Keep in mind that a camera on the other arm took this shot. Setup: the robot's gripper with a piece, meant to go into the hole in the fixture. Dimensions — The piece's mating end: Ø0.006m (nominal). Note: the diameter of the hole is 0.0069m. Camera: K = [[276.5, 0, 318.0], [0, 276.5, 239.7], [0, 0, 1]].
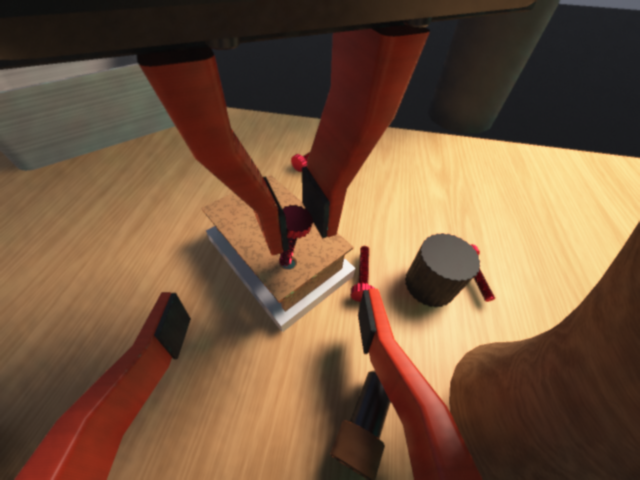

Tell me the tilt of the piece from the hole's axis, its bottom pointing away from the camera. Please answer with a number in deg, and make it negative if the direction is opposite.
4
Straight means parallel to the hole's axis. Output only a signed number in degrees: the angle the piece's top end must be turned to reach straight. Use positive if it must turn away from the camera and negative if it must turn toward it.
4
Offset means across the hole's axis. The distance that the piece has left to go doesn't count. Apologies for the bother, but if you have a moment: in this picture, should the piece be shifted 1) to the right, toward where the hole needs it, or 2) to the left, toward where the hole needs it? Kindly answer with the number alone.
1
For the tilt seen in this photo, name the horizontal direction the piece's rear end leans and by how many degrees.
Right, 11°
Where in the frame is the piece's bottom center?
(284, 261)
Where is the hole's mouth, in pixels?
(288, 262)
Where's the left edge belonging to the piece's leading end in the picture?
(278, 261)
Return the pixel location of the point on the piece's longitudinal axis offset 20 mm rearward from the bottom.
(290, 238)
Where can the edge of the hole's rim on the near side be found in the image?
(289, 268)
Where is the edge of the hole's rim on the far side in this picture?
(287, 257)
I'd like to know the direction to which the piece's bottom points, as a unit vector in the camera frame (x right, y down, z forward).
[-0.23, 0.57, 0.79]
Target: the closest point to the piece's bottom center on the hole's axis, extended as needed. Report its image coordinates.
(288, 260)
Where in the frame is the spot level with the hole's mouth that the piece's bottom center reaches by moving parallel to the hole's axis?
(284, 263)
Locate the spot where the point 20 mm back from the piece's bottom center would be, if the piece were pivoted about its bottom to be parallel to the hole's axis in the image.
(281, 236)
